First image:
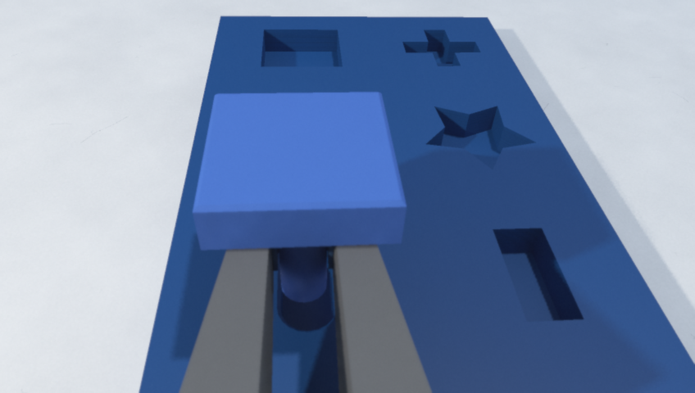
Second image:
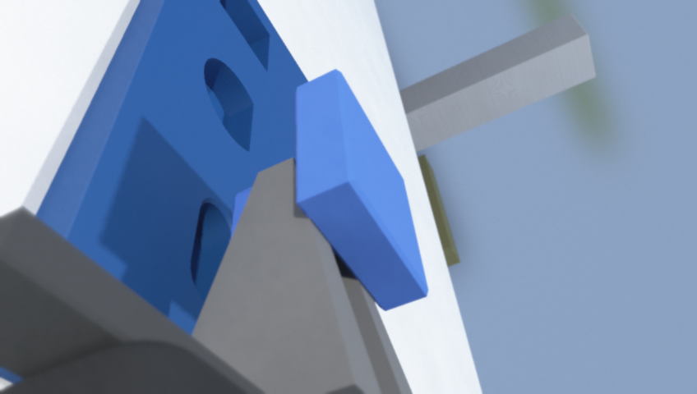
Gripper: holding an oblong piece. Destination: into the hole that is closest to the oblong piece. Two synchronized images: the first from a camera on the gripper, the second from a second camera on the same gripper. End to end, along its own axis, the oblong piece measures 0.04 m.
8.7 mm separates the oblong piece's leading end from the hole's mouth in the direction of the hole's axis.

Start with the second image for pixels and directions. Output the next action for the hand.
It's lined up and straight, so guide it straight in.
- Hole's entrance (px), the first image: (307, 278)
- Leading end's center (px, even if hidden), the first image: (303, 260)
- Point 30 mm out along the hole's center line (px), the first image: (306, 201)
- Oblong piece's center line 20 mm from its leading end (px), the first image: (301, 206)
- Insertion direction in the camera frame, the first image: [-0.04, 0.73, 0.68]
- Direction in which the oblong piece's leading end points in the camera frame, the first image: [-0.03, 0.73, 0.68]
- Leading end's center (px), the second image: (241, 238)
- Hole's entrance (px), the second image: (215, 251)
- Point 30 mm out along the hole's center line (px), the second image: (316, 209)
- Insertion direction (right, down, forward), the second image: [-0.90, 0.37, 0.25]
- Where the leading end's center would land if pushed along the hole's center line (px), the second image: (213, 250)
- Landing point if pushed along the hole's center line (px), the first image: (304, 280)

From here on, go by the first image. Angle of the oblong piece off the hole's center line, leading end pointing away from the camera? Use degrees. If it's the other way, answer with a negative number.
0
